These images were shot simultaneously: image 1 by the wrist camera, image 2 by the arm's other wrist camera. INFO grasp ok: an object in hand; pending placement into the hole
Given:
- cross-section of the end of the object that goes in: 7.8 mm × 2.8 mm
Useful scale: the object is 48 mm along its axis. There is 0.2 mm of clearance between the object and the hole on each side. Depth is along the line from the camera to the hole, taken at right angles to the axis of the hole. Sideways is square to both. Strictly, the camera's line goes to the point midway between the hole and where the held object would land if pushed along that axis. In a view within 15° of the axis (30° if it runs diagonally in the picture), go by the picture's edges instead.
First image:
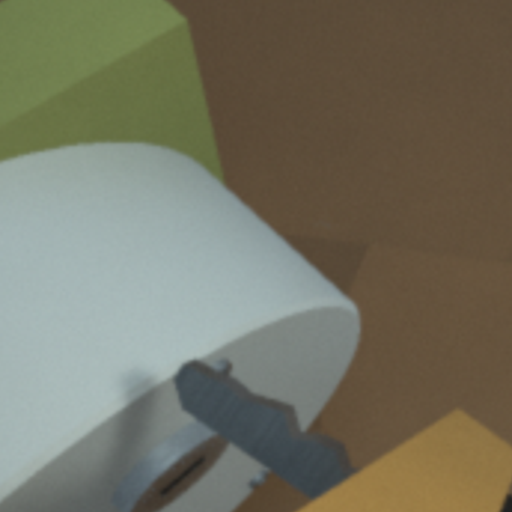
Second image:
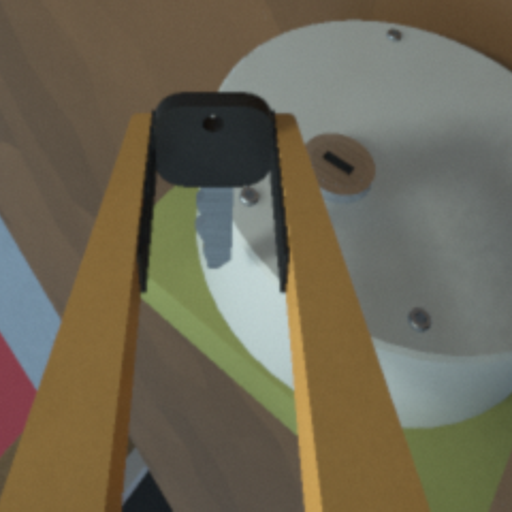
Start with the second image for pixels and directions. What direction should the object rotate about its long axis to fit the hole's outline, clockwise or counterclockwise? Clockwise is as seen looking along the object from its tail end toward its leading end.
Clockwise
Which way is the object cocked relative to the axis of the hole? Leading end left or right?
Right
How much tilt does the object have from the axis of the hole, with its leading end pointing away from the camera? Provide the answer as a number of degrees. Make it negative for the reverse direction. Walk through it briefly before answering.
Leading end at (213, 262)
30 mm back along its center line: (213, 169)
If it were straight, that would be at (226, 181)
The difference has a component of 9.0 px farther from the camera
At about 4.45 px/mm, that's 9.0 / 4.45 = 2.0 mm
Its tail end leans asin(2.0 / 30) = 4° that way, so its leading end points closer to the camera
Answer: -4
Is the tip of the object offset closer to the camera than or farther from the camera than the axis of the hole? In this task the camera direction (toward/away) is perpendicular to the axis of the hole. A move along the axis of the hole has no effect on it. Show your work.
The second image: leading end at (213, 262), hole at (338, 162)
The first image: leading end at (184, 368), hole at (182, 476)
Let g be the gap along the axis, d the offset away from the second image's camera, and s the offset to the right in the second image
s ≈ -22.0 mm
In the second image it looks -29.6 mm out along the axis: 0.63 g + 0.77 d + 0.08 s = -29.6
In the first image it looks -9.9 mm out along the axis: 0.97 g + 0.23 d + 0.08 s = -9.9
Solving: g = 0.2 mm, d = -36.3 mm
Answer: Closer
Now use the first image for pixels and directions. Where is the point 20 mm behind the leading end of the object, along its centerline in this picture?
(316, 460)
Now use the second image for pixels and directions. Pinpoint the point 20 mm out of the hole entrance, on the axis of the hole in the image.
(355, 111)
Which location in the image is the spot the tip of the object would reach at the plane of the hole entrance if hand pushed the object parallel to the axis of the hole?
(213, 263)
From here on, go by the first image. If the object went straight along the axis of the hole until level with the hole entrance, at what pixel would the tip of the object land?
(182, 366)
